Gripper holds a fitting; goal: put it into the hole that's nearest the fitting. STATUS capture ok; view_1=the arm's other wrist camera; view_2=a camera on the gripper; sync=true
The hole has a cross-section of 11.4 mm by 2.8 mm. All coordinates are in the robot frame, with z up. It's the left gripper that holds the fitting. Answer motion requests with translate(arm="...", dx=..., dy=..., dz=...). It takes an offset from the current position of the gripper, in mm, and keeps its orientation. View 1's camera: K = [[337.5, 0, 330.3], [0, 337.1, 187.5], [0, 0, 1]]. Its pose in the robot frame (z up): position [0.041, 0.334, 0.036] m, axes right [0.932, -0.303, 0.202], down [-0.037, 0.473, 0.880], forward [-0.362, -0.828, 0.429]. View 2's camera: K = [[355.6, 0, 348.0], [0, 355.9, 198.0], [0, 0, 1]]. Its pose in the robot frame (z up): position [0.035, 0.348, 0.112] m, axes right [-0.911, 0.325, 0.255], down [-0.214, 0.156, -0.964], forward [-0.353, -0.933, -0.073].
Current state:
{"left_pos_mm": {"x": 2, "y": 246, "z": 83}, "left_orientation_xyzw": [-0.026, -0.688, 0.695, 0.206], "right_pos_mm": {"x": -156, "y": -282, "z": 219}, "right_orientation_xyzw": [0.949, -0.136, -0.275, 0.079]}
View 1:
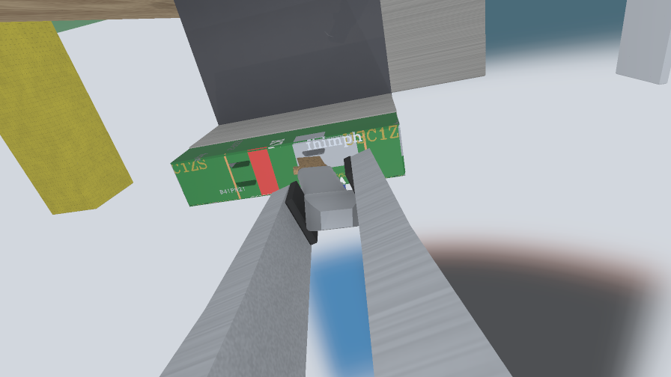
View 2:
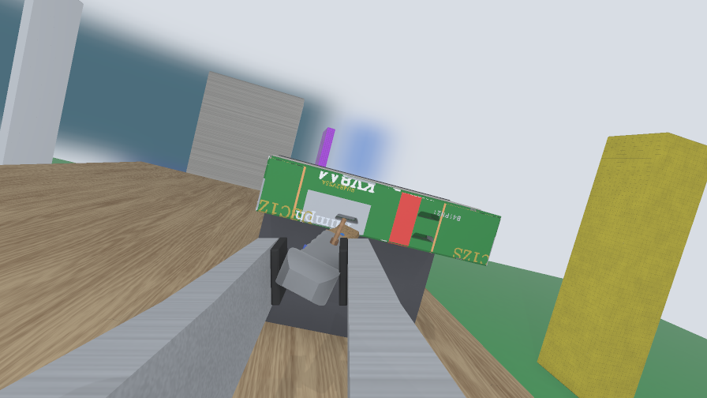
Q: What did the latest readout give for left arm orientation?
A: [-0.026, -0.688, 0.695, 0.206]
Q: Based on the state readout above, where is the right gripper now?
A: {"x": -156, "y": -282, "z": 219}
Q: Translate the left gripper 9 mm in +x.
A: translate(arm="left", dx=9, dy=0, dz=0)
